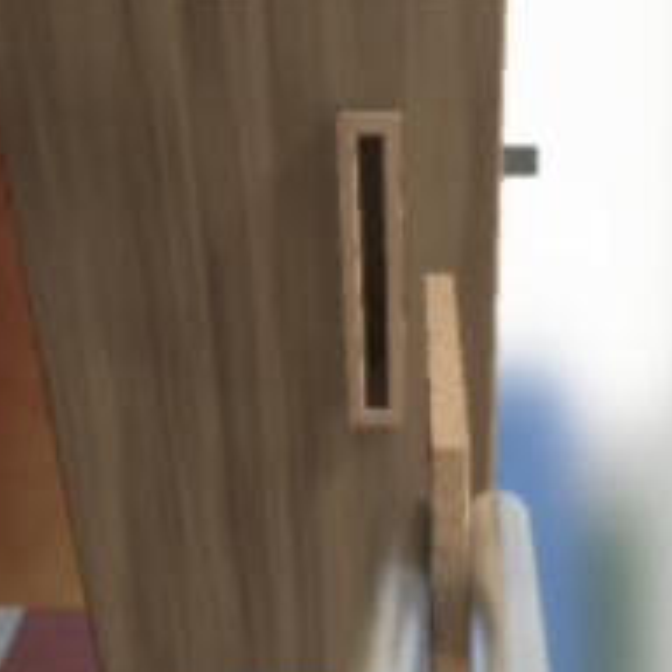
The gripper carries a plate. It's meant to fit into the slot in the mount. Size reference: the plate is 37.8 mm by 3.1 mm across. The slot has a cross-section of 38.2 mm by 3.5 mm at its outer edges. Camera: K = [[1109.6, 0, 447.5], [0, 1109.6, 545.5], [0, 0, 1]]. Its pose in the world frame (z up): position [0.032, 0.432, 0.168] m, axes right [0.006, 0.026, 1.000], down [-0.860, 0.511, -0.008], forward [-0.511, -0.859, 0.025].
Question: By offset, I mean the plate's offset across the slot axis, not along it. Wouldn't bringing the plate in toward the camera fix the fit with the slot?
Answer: Yes
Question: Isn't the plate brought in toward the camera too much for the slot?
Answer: No
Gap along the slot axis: 19 mm
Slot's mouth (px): (372, 282)
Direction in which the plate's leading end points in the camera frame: [-0.03, -0.53, 0.85]
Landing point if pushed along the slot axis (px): (437, 363)
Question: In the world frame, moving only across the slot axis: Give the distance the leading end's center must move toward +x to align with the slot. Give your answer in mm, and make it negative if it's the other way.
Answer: +12
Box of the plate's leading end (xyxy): [425, 273, 452, 545]
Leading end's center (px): (439, 418)
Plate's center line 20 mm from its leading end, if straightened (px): (443, 492)
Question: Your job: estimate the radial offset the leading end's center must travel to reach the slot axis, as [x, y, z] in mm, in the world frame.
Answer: [11.8, 0.0, -8.8]
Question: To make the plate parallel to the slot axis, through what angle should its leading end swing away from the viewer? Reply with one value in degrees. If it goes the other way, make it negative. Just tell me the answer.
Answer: +1.4
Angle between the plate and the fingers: 2.2 degrees
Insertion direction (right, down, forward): [-0.03, -0.51, 0.86]
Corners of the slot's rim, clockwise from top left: (355, 135), (382, 135), (388, 410), (364, 410)
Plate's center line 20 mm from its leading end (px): (443, 496)
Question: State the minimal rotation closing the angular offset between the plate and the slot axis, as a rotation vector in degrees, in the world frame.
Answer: [0, 0, -1]
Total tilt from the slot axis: 1.4 degrees
